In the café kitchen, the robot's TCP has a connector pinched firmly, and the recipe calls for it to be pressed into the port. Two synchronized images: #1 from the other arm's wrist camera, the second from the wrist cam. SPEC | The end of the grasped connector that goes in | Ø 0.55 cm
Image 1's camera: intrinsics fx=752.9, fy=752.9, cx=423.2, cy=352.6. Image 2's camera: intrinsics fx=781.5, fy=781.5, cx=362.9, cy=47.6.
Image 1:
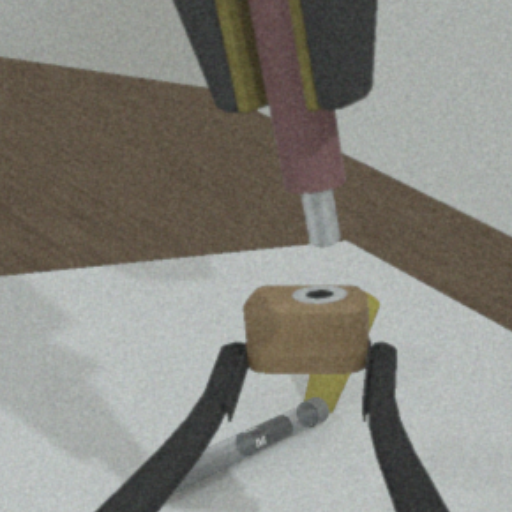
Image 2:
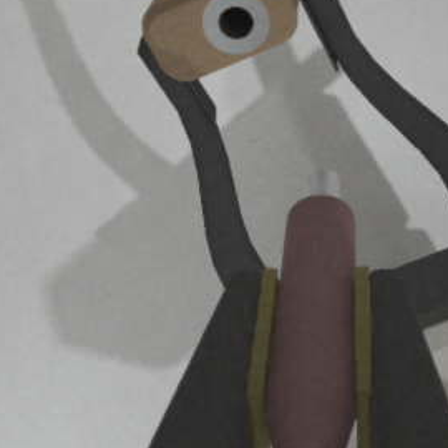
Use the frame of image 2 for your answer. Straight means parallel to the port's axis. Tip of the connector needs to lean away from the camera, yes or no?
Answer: Yes

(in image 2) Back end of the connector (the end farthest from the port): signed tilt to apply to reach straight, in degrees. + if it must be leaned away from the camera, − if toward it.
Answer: -7.1°

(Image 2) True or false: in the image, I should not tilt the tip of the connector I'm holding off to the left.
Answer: False

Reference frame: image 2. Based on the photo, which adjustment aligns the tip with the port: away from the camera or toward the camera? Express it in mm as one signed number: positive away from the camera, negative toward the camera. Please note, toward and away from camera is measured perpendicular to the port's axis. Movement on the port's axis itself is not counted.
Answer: -20

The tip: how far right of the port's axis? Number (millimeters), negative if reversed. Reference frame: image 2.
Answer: 17

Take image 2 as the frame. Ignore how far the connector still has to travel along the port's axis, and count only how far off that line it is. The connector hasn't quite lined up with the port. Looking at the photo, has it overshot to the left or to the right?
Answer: It has overshot to the right.
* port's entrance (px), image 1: (319, 294)
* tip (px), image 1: (325, 243)
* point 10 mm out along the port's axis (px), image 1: (317, 250)
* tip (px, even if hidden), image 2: (323, 178)
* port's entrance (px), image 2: (236, 22)
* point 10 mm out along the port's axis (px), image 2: (231, 42)
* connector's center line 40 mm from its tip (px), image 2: (312, 379)
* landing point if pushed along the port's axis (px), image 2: (321, 128)
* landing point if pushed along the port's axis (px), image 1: (330, 338)
